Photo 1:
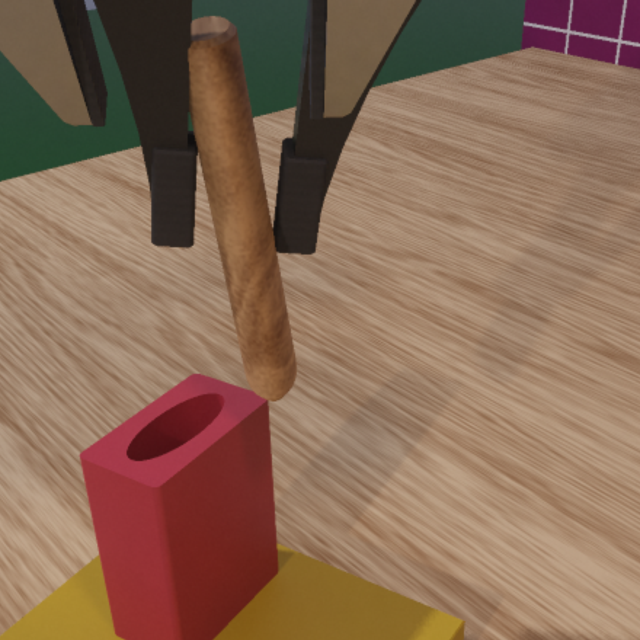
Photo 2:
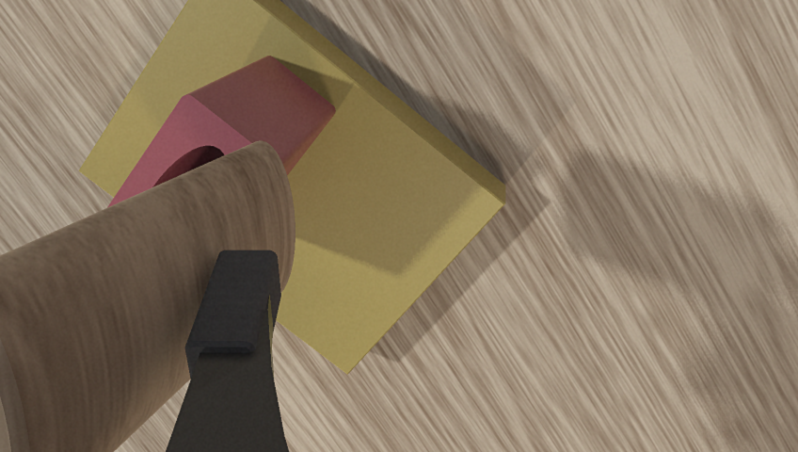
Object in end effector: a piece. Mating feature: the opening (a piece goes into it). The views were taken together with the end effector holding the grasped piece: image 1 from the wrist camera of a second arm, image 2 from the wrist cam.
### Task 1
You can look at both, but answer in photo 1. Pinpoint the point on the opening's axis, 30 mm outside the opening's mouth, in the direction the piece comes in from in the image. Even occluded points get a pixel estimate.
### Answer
[162, 304]

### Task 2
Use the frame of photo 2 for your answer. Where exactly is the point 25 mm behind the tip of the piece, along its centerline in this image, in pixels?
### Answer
[201, 266]

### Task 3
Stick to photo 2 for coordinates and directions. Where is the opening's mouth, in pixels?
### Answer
[178, 206]

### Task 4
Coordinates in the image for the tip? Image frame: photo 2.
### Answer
[268, 220]

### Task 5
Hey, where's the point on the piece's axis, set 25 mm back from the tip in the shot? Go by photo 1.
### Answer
[250, 265]

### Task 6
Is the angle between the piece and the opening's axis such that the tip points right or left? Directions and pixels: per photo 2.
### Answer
right

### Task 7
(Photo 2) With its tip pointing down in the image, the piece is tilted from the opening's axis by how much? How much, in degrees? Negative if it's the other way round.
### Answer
+2.9

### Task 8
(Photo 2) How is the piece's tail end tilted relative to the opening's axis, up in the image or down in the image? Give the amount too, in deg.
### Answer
2.9° up

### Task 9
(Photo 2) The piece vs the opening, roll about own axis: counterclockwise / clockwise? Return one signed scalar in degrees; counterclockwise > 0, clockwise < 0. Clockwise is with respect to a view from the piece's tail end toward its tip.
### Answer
+39.0

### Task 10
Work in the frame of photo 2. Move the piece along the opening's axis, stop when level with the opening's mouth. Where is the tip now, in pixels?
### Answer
[284, 201]

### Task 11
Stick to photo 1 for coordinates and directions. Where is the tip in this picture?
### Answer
[271, 371]

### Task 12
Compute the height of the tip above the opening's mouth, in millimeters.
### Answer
11.1

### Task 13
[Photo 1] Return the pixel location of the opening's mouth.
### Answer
[177, 425]

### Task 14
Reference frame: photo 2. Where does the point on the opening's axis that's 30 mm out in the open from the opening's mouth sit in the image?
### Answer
[105, 264]

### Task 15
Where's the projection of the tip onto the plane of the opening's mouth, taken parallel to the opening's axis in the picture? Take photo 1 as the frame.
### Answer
[273, 413]

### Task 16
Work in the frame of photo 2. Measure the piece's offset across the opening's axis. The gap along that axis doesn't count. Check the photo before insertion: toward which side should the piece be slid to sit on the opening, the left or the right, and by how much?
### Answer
The left, 21.8 mm

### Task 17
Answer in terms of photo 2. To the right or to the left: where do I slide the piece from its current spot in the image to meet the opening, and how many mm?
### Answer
To the left, 21.8 mm

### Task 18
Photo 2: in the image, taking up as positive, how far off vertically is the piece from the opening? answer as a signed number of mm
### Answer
+2.0 mm

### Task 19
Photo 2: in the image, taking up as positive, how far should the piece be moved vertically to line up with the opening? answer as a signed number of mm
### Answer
-2.0 mm

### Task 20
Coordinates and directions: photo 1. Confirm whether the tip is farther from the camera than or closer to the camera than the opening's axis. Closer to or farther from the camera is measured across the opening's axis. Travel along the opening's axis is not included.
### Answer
farther

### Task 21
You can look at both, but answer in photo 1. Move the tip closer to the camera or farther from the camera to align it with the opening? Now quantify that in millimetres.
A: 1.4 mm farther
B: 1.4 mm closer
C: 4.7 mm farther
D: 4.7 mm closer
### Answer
B
